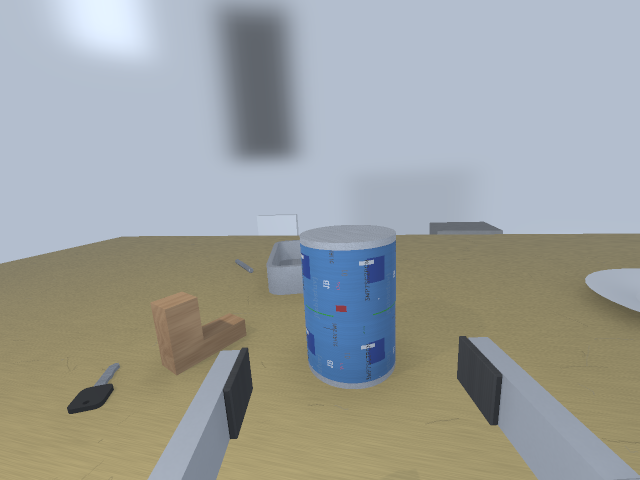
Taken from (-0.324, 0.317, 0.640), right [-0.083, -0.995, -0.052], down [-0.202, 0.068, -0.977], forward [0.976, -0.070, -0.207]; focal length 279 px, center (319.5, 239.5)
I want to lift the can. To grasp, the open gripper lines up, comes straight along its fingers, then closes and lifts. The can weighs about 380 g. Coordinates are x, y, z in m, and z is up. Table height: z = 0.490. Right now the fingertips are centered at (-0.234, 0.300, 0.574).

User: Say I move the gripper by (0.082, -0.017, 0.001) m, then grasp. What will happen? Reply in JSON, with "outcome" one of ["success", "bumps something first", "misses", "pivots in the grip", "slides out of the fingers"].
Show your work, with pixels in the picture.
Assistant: Open fingertips: (296, 283) and (411, 277)
Their height above the table: 0.085 m
Way in: clear.
Between the pads: nothing. They close 0.003 m short of it.
Answer: {"outcome": "misses"}

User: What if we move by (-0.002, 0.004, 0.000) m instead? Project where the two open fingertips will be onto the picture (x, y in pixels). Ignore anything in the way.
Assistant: (237, 372) and (448, 361)

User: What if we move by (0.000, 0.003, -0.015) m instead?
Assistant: (247, 402) and (448, 391)

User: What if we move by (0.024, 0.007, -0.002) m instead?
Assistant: (242, 338) and (411, 329)

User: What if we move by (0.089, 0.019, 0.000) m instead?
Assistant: (242, 284) and (355, 278)

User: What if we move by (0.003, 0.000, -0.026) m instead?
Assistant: (258, 420) and (450, 410)

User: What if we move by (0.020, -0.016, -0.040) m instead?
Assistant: (301, 411) and (462, 402)

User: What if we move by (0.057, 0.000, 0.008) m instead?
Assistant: (265, 289) and (400, 281)
